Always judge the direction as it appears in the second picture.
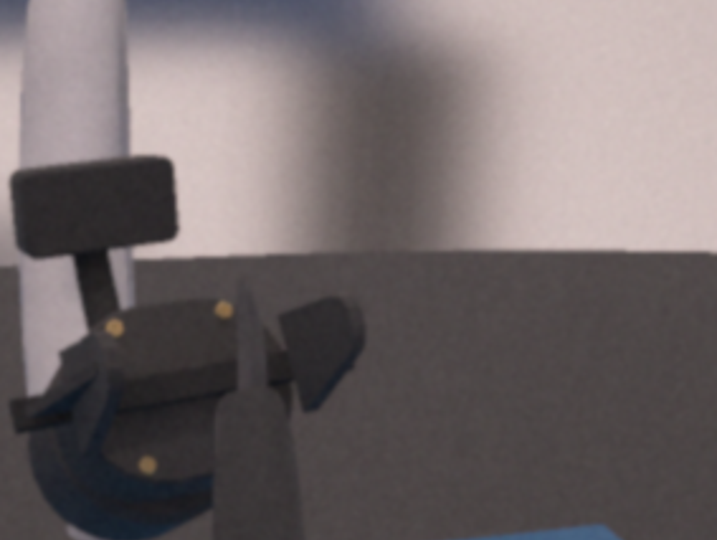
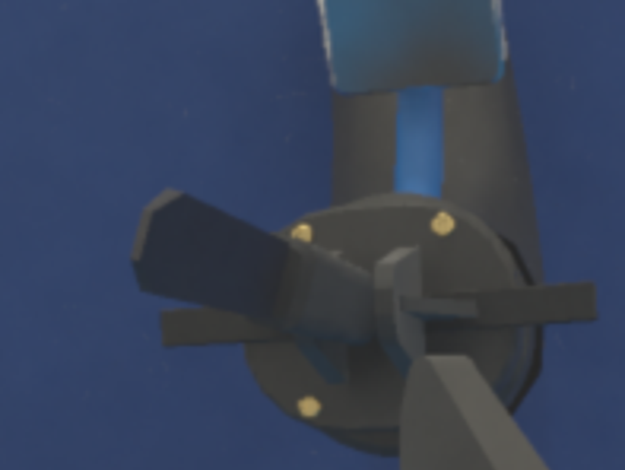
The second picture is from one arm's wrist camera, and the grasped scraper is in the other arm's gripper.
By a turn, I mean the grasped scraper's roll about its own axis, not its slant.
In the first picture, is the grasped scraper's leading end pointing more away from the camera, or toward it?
Away
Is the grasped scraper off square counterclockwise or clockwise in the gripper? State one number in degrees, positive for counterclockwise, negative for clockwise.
-18
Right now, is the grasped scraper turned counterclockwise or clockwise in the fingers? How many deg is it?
18 degrees clockwise
